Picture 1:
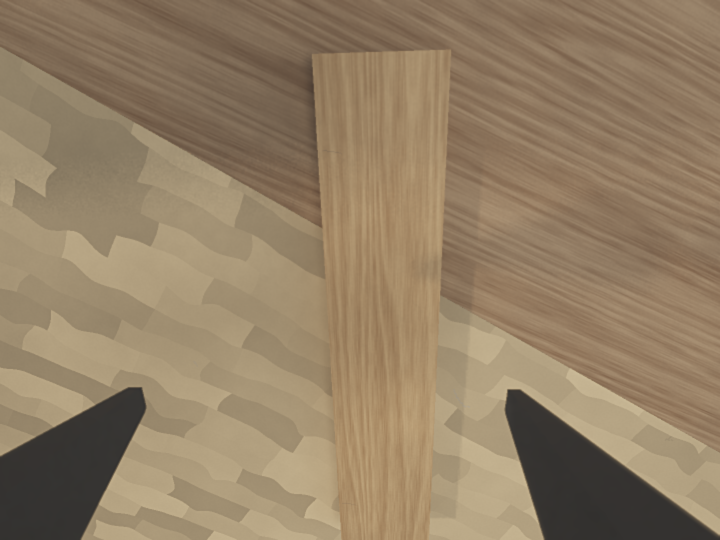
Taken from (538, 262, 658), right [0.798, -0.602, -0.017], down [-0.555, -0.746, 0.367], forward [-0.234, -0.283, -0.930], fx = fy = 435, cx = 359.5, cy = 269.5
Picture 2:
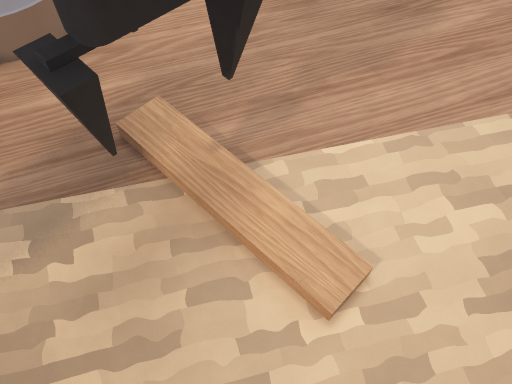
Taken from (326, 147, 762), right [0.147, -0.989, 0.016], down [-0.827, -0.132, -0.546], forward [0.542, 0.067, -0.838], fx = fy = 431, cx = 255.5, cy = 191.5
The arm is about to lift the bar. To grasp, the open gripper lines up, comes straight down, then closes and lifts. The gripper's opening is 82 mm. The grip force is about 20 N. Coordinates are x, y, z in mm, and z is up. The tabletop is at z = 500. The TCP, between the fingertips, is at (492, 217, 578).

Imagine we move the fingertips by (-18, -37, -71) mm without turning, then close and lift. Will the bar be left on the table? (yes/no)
no
